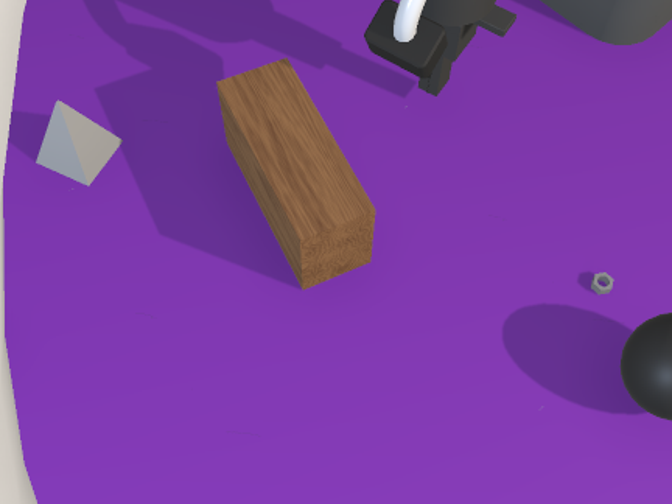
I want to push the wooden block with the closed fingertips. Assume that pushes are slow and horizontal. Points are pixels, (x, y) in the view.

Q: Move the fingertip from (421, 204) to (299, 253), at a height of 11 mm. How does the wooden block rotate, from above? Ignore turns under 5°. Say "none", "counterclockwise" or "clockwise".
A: clockwise
